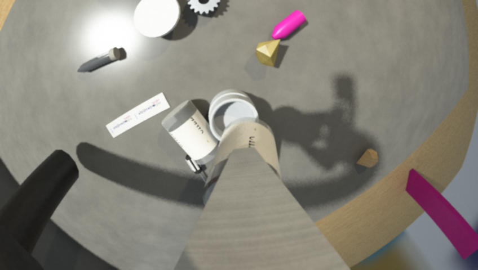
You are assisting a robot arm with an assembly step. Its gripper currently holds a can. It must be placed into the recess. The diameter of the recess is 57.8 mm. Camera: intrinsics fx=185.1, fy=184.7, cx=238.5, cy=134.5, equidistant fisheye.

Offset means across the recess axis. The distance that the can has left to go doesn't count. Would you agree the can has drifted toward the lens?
Yes
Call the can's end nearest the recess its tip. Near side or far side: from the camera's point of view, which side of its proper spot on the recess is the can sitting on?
Near side
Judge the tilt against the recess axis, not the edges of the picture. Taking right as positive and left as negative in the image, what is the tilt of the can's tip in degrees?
11.3°
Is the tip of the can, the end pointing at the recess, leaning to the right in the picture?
Yes
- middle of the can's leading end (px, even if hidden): [248, 140]
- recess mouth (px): [234, 122]
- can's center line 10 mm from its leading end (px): [247, 145]
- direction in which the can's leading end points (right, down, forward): [0.08, -0.46, 0.88]
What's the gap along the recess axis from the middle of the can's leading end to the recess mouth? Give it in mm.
Unclear from this far: probably 48 to 74 mm. A closer look would settle it.
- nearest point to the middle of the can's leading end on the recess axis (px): [240, 145]
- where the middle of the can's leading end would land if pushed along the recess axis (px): [240, 118]
